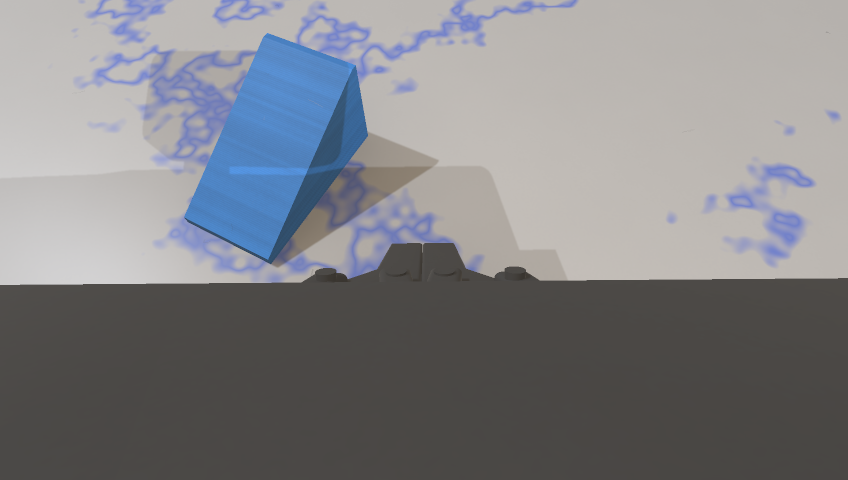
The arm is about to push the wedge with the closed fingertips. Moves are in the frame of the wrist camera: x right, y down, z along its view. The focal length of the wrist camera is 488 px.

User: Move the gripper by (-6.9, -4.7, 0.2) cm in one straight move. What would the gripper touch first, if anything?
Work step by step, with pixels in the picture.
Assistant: Path of the gripper's tip: (423, 265) to (181, 100)
Height above the table: 0.9 cm to 3.1 cm
Nothing is in the way.
Answer: Nothing

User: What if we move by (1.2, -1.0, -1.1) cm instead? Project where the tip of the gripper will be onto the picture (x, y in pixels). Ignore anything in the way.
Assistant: (469, 228)

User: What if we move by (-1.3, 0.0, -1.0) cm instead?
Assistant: (371, 267)

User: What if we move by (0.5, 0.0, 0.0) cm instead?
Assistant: (440, 265)
